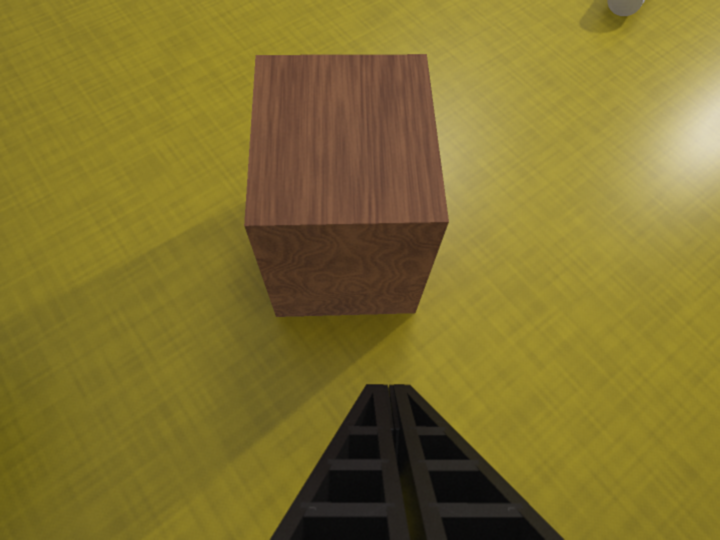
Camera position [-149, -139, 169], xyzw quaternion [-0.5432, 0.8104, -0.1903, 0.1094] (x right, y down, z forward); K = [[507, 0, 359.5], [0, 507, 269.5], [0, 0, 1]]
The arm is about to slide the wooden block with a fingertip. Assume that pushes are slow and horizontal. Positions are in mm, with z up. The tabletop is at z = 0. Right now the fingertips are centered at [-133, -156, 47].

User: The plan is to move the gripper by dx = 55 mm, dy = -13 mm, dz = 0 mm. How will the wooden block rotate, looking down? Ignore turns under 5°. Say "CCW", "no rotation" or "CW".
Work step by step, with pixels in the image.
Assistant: The push goes from [387, 410] to [351, 209].
In the image, it goes mostly up.
The center of mass is at [344, 198]. Projected to the push's height, it's at [344, 169].
The push's line passes through the center of mass.
Pushing up, through the center of mass, slides it with almost no turn.
Answer: no rotation

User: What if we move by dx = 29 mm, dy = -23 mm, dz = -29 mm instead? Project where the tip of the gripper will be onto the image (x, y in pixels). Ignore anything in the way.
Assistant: [409, 311]
